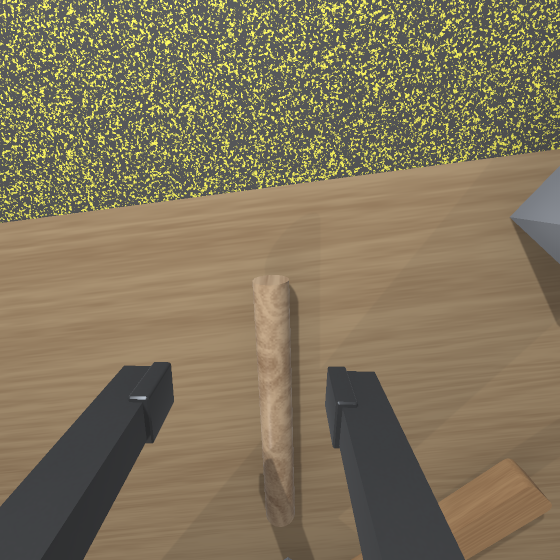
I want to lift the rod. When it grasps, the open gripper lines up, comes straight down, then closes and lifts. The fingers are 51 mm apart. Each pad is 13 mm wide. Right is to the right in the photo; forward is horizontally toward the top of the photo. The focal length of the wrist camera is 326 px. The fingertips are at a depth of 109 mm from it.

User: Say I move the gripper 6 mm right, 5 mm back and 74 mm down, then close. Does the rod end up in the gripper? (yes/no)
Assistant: yes
